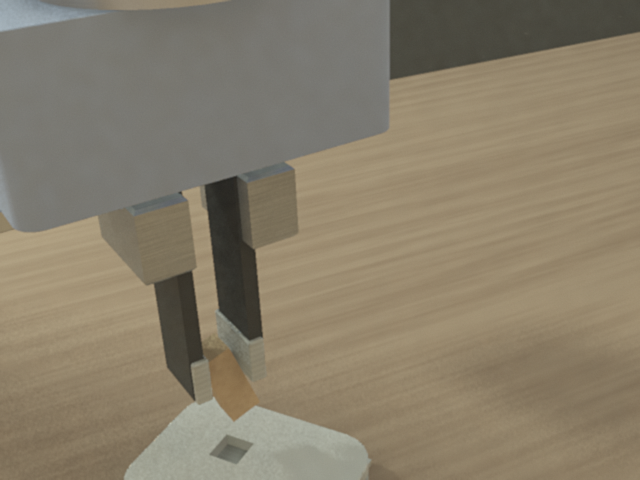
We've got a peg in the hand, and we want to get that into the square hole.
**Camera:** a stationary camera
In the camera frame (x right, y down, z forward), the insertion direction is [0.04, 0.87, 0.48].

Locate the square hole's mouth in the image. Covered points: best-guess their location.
x=231, y=449
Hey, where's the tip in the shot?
x=239, y=403
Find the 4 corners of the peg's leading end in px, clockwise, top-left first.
x=219, y=405, x=245, y=386, x=260, y=401, x=233, y=422
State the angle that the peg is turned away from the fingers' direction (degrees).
19 deg
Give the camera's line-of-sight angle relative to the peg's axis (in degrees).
48 deg
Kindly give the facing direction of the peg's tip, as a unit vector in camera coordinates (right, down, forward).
[0.33, 0.75, 0.57]
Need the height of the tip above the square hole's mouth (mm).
16.5 mm
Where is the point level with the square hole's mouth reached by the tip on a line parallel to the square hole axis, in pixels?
x=243, y=442
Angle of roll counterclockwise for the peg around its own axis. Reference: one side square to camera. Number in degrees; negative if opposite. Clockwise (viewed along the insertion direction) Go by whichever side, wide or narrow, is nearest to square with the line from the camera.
8
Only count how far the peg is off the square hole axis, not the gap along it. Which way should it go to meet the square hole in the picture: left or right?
Left
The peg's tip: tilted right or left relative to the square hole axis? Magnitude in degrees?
right, 18 deg
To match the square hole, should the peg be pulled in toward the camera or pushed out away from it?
Pulled in
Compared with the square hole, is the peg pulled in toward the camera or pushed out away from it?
Pushed out
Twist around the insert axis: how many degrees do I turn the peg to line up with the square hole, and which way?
30°, counterclockwise
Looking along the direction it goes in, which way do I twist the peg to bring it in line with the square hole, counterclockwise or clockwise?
Twist it 30° counterclockwise.
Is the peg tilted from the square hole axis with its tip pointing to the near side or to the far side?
far side
